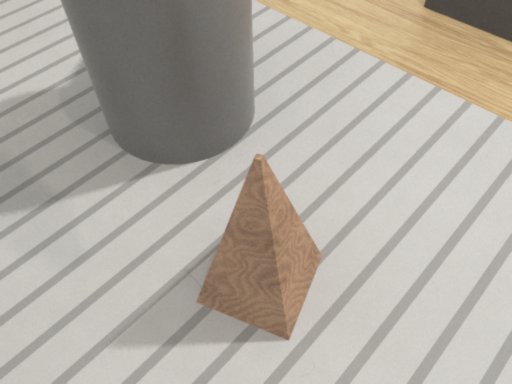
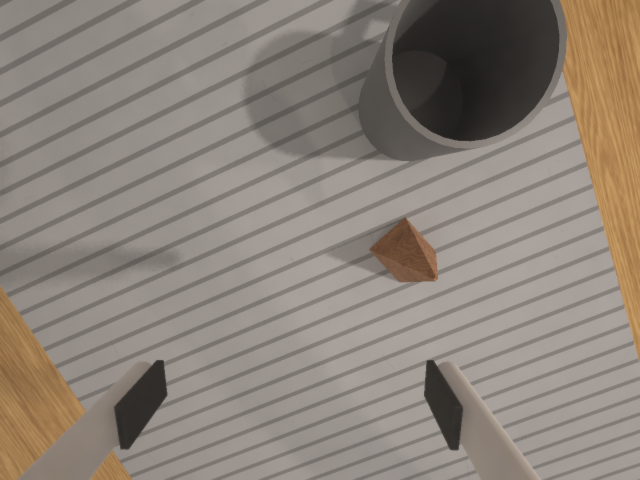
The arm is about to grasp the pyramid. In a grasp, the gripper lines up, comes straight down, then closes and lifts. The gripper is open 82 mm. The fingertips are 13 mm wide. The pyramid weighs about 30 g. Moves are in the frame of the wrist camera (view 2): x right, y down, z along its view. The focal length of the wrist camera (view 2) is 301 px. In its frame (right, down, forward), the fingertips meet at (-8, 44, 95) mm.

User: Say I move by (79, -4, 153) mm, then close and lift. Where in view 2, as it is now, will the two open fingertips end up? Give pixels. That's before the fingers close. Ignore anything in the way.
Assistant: (355, 288) and (455, 288)

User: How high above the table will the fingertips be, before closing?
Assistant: 24 mm

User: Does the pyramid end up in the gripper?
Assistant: No

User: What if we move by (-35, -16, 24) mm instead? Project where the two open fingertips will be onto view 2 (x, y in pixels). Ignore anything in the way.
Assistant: (109, 310) and (315, 310)

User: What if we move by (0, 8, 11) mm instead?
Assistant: (181, 386) and (414, 386)

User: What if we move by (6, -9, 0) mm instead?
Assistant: (184, 349) and (442, 350)

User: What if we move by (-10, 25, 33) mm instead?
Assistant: (183, 399) and (375, 400)

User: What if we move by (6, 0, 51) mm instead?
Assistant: (232, 329) and (400, 329)

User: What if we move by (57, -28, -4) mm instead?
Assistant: (346, 290) and (616, 290)

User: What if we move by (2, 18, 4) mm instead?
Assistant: (179, 424) and (425, 425)
